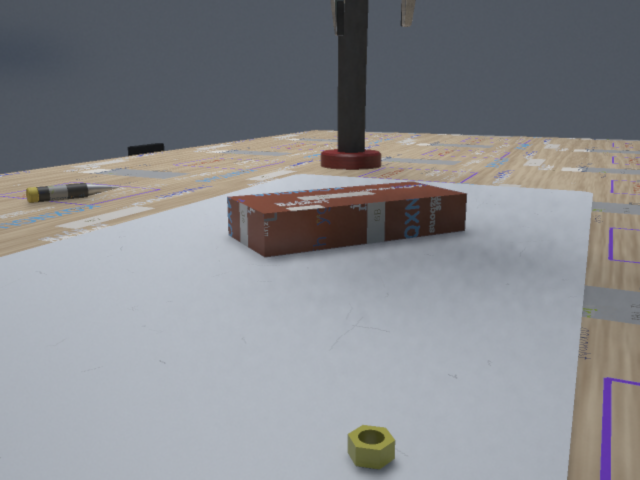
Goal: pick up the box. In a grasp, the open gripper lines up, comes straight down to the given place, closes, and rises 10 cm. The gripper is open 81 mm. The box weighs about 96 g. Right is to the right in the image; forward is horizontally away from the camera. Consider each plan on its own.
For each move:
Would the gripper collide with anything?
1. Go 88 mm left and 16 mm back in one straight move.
No.
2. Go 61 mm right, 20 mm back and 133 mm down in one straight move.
Yes.
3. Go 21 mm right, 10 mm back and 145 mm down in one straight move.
Yes.
